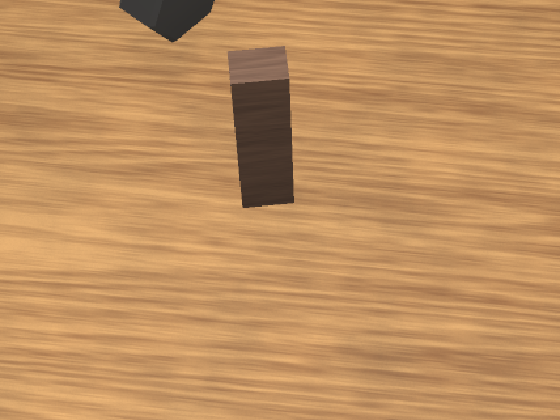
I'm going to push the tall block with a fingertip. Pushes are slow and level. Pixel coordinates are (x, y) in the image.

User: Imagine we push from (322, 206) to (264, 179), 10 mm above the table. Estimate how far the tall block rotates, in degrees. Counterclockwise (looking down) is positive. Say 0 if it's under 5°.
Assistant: 0
